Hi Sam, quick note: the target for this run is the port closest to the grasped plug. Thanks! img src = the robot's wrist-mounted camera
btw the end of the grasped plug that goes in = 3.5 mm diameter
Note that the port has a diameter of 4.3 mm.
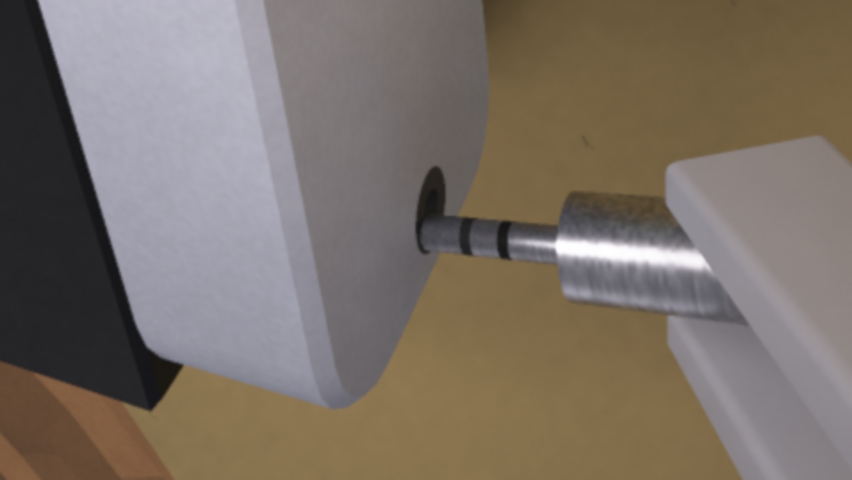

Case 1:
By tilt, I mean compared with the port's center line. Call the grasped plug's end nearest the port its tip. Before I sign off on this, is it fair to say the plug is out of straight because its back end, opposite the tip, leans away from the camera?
No
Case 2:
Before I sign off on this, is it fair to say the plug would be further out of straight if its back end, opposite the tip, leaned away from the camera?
No
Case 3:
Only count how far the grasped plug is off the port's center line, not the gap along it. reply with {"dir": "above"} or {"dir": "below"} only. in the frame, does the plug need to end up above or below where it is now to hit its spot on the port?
{"dir": "above"}
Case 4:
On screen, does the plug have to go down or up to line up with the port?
Up
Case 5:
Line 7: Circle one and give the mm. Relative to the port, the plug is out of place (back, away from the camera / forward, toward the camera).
Forward, toward the camera, 2.2 mm
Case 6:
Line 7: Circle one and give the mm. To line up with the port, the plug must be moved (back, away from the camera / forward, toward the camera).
Back, away from the camera, 2.2 mm
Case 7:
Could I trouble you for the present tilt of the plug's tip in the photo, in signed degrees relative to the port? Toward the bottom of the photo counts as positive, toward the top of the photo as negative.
+5°
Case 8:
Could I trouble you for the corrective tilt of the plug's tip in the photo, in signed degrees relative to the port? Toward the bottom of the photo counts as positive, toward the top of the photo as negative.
-5°
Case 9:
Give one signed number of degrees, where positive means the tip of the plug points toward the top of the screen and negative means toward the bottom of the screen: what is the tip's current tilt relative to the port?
-5
